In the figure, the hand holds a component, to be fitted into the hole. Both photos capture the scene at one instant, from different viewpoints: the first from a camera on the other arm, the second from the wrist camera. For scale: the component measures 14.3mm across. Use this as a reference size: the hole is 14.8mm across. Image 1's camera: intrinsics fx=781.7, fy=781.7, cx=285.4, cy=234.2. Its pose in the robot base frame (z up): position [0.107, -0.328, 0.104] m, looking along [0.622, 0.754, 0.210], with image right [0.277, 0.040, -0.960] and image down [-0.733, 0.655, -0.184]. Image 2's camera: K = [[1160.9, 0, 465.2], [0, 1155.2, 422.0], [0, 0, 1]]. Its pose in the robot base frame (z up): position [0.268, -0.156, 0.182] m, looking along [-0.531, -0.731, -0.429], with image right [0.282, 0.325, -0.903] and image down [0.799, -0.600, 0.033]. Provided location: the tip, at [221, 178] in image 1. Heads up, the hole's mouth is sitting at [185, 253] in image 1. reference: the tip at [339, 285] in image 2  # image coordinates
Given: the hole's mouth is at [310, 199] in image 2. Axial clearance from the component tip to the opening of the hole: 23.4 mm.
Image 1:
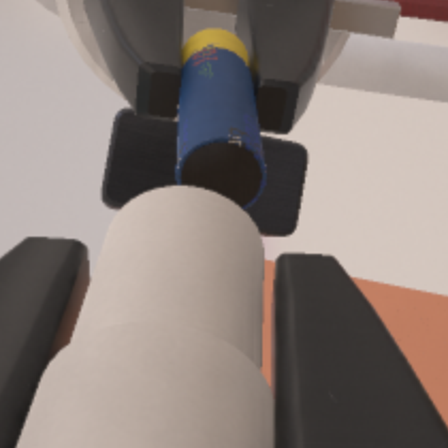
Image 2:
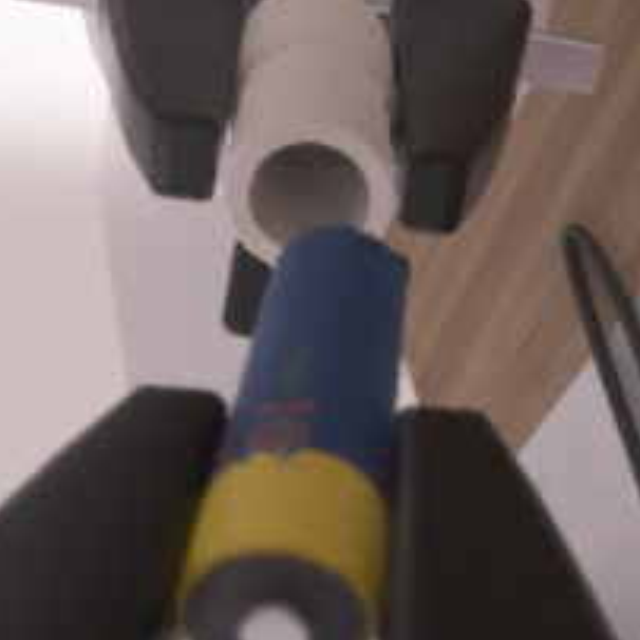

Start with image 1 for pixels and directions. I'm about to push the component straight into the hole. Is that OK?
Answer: No. Tilt the component's back end 5.2 degrees right, pivoting on its tip. Shift the component 3.5 mm left and 1.1 mm closer to the camera. Then push it straight in.
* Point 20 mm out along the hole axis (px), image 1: [198, 179]
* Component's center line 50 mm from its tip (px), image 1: [214, 60]
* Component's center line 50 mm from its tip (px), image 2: [276, 623]
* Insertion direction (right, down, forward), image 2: [-0.09, -0.58, 0.81]
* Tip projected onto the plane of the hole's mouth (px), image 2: [339, 192]
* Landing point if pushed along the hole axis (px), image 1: [211, 263]
